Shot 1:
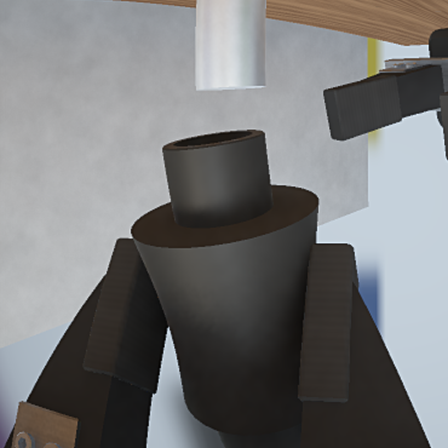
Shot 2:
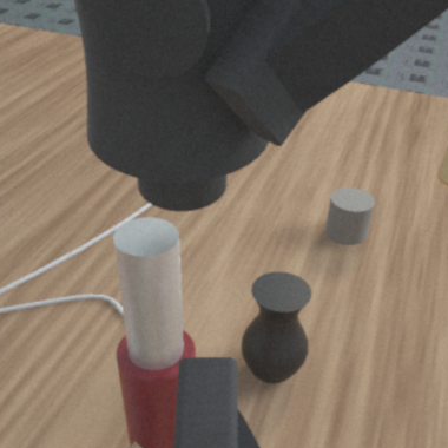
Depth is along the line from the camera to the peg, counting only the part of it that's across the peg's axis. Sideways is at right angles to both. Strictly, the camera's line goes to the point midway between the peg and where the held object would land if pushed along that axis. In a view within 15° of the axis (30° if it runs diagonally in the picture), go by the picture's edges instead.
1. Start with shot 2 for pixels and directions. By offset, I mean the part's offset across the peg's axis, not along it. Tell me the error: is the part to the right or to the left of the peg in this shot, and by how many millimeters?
To the right, 9.1 millimeters
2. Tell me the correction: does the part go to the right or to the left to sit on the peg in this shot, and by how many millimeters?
To the left, 9.1 millimeters
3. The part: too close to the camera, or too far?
Too far
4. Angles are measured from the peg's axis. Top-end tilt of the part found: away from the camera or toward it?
The top end is tilted 5° toward the camera.
